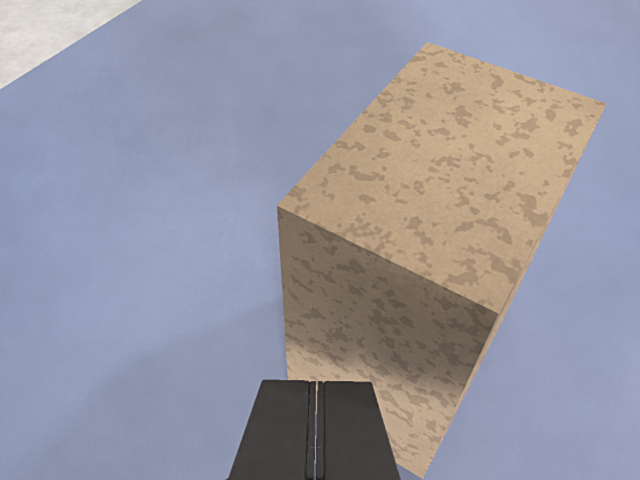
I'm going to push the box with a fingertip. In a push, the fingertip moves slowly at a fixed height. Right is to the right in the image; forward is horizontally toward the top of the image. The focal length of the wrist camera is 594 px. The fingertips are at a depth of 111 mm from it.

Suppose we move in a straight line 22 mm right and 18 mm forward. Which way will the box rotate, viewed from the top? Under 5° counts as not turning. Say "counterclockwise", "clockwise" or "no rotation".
counterclockwise

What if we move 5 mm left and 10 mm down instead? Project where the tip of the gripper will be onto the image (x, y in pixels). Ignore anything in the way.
(288, 437)
